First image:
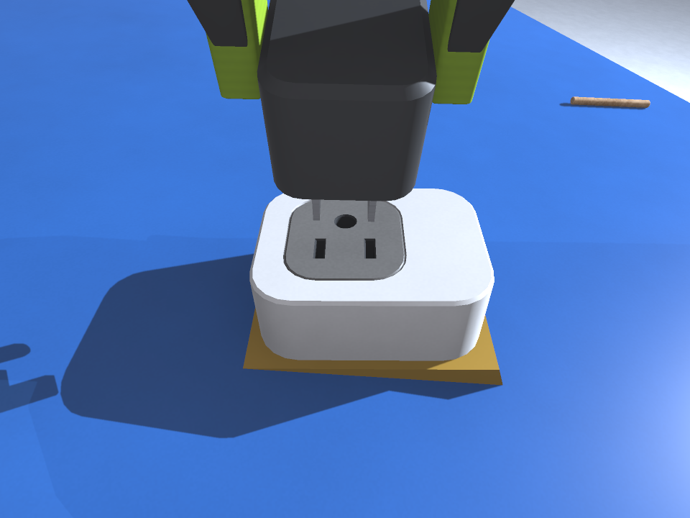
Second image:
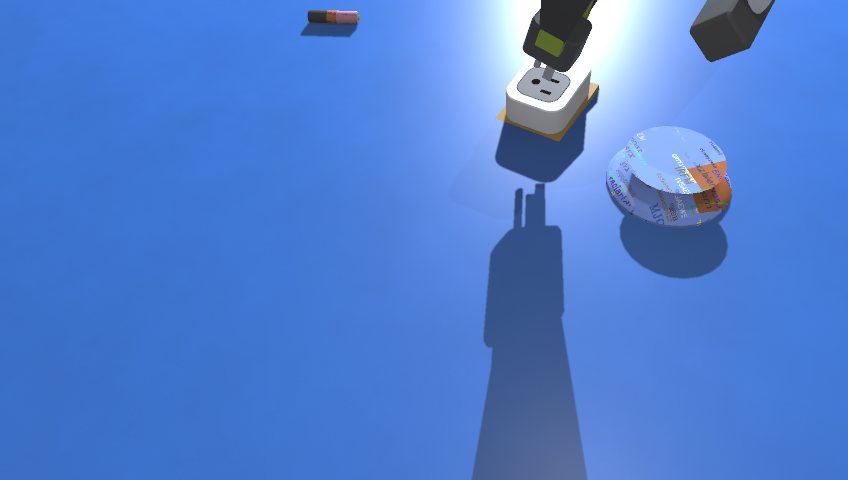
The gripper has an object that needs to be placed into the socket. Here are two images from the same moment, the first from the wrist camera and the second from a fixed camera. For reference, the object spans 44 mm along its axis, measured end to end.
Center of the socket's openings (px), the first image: [345, 235]
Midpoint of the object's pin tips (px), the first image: [344, 194]
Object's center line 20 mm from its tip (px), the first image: [345, 131]
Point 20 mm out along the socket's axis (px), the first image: [343, 169]
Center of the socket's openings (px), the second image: [543, 84]
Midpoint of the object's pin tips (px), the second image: [543, 70]
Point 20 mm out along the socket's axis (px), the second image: [544, 61]
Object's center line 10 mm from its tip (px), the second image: [548, 59]
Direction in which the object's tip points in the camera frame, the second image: [-0.11, 0.47, 0.88]
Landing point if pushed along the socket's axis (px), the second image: [543, 84]
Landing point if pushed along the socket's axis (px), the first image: [345, 235]
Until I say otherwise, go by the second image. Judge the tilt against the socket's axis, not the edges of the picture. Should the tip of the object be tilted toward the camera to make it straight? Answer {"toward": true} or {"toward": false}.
{"toward": true}
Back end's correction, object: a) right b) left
b
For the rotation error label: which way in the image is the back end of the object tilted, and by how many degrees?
Right, 14°
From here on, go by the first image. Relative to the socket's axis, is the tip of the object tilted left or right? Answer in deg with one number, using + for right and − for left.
-2
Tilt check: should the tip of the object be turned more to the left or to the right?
right
